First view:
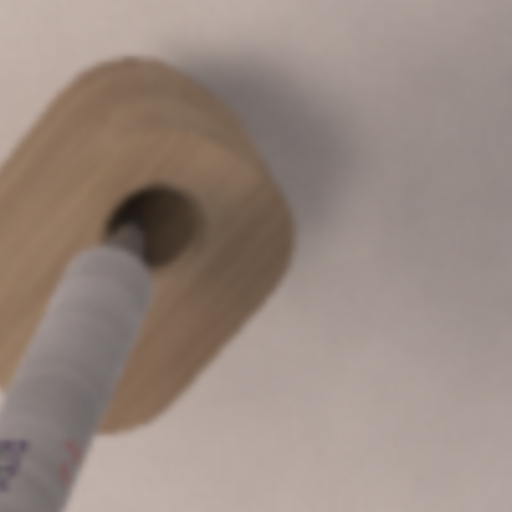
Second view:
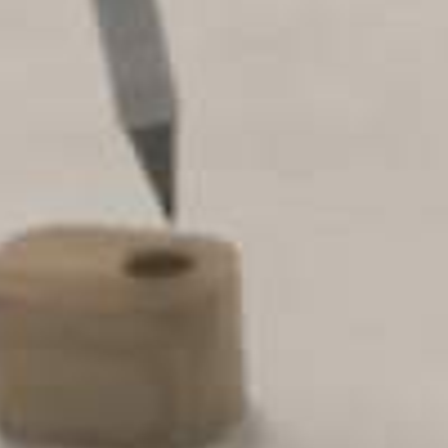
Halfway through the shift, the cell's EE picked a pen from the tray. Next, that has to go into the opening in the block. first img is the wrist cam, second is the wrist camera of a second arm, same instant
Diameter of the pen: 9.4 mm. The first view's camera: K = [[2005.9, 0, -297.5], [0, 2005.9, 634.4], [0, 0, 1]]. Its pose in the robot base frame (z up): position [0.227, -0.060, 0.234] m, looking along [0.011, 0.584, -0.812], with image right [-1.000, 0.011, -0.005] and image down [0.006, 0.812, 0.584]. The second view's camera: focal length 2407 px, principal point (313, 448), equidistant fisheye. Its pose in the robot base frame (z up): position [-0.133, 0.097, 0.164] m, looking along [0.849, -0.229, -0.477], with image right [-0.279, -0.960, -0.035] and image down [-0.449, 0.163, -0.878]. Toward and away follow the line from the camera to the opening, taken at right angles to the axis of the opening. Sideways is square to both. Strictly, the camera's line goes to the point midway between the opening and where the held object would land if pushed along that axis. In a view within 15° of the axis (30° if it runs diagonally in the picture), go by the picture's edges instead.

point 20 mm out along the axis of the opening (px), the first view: (186, 312)
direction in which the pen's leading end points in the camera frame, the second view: [0.20, 0.97, 0.16]
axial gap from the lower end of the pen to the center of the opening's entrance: 4.2 mm
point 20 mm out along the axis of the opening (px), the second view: (148, 132)
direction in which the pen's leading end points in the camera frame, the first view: [0.36, -0.61, 0.71]
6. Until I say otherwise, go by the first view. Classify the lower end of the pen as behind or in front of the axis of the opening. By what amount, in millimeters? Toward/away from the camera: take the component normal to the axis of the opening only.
4.1 mm in front
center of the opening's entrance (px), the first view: (153, 232)
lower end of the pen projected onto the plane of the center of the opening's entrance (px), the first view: (130, 206)
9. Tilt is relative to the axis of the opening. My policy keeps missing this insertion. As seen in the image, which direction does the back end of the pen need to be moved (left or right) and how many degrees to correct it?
Right, 20.6 degrees
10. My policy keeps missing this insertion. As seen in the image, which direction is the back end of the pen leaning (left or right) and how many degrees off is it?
Left, 20.6 degrees
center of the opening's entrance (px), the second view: (157, 261)
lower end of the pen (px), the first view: (137, 222)
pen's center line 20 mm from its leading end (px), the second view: (143, 89)
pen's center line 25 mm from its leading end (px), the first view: (86, 335)
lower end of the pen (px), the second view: (172, 225)
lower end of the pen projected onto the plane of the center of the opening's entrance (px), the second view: (173, 251)
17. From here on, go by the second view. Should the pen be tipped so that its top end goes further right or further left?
right
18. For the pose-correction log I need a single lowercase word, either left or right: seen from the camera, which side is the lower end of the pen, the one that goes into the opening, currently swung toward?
right
